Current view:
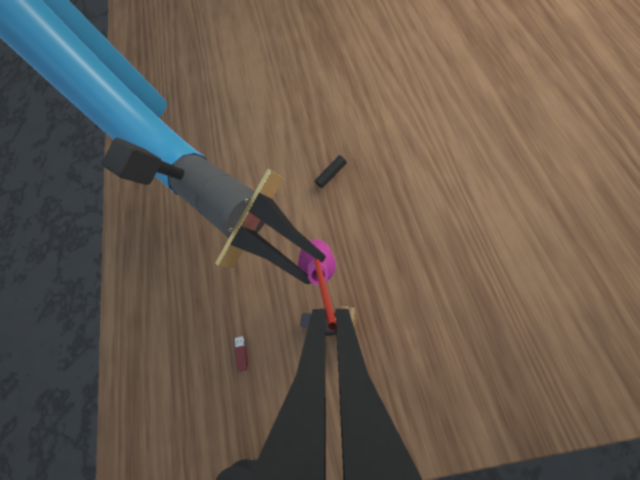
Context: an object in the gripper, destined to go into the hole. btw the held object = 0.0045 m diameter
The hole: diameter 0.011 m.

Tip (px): (316, 262)
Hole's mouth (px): (318, 275)
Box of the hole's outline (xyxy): [311, 268, 324, 281]
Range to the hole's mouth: 26.4 cm
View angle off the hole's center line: 13 degrees
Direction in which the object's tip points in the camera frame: [-0.08, -0.21, 0.97]
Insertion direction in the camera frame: [-0.04, -0.12, 0.99]
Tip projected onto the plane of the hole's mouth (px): (316, 261)
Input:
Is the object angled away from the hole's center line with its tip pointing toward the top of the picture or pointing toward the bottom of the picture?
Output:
Up
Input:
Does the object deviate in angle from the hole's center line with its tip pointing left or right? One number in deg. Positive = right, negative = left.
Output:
-2
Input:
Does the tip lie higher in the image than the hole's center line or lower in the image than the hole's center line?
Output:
Higher
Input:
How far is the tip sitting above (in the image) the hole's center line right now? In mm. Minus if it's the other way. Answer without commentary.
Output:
11.1
